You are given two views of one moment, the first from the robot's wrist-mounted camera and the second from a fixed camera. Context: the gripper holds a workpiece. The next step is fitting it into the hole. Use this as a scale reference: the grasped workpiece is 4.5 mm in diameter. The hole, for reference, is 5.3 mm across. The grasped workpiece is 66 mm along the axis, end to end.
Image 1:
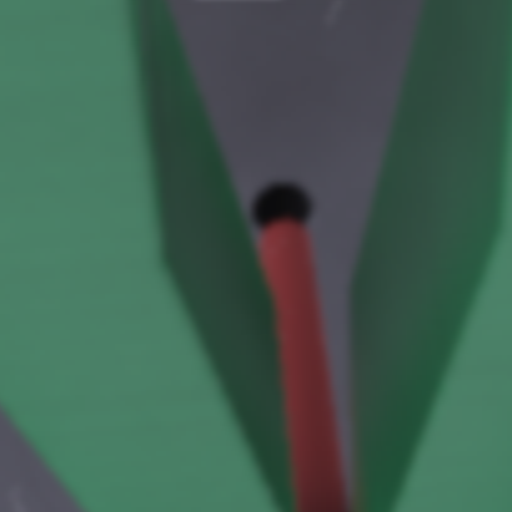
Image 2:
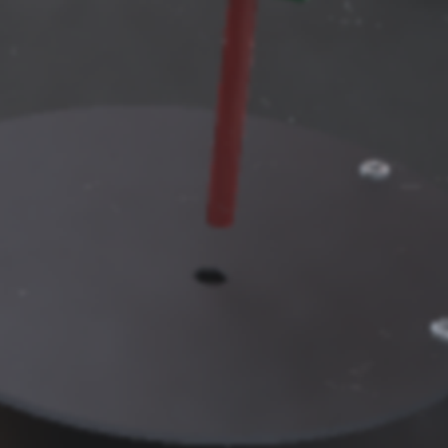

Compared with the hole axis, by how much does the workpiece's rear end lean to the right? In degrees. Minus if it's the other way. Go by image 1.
0

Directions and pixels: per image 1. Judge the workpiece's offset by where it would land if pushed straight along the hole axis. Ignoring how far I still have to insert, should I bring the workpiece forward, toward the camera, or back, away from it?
I should bring it back.
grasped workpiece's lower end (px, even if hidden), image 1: x=285, y=243
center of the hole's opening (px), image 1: x=282, y=211
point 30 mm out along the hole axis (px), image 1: x=305, y=394
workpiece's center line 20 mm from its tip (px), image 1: x=300, y=367
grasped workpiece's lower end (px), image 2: x=219, y=223
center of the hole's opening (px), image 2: x=211, y=275
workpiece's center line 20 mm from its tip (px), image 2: x=230, y=112
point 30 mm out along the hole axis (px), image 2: x=228, y=110
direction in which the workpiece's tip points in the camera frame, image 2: [-0.02, 0.88, 0.48]
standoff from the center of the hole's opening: 9 mm
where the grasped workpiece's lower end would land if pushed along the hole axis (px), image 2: x=214, y=270
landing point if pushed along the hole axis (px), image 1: x=279, y=193
